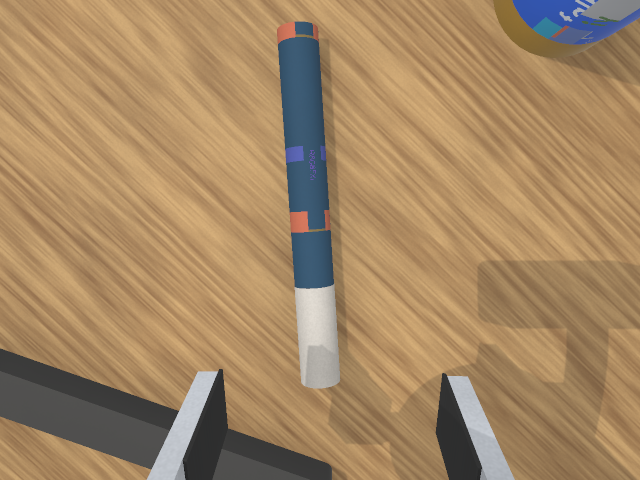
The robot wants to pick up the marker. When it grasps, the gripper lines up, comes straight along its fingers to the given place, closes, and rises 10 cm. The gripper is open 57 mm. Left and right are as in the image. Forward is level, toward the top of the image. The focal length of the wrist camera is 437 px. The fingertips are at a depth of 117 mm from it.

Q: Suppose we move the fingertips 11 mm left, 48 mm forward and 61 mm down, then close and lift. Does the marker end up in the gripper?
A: Yes.

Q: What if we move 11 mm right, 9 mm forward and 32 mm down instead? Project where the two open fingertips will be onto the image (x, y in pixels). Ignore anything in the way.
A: (281, 333) and (450, 336)

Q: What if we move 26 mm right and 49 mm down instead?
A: (324, 342) and (476, 345)
